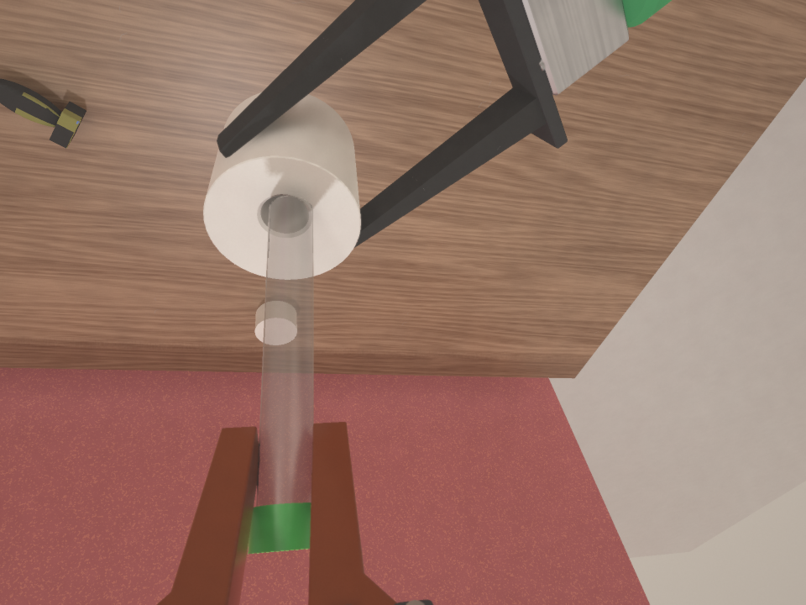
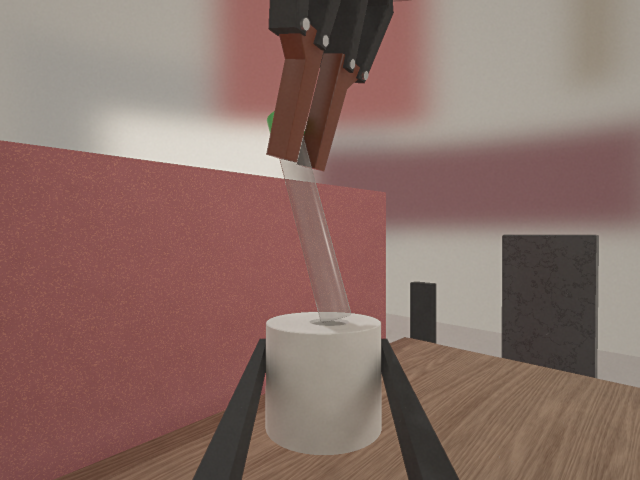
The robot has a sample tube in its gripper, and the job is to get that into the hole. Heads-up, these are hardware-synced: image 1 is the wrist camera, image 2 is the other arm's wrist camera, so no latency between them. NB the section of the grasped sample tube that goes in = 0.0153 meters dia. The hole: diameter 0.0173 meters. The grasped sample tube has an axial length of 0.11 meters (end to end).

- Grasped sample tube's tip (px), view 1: [291, 207]
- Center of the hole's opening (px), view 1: [284, 216]
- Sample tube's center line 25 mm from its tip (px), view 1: [290, 268]
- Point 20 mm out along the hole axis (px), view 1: [282, 252]
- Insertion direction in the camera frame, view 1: [-0.11, -0.72, 0.68]
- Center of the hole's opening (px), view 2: [329, 321]
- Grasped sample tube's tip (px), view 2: [336, 319]
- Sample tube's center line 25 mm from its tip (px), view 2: [323, 269]
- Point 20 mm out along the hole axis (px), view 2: [329, 281]
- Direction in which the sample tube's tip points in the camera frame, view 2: [0.25, 0.95, -0.20]
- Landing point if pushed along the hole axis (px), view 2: [336, 324]
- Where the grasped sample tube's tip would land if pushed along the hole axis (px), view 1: [291, 203]
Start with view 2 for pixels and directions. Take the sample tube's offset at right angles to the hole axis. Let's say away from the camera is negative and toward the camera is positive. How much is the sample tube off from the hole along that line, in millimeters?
+5.5 mm
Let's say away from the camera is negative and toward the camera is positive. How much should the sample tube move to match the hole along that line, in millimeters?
-5.5 mm
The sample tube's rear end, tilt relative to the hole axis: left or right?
Left
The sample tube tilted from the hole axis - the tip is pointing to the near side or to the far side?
Near side
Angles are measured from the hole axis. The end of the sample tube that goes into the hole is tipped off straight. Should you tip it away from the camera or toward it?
away
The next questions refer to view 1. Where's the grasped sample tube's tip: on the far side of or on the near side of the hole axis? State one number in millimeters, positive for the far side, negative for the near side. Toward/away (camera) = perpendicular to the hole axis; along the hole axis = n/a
-6.1
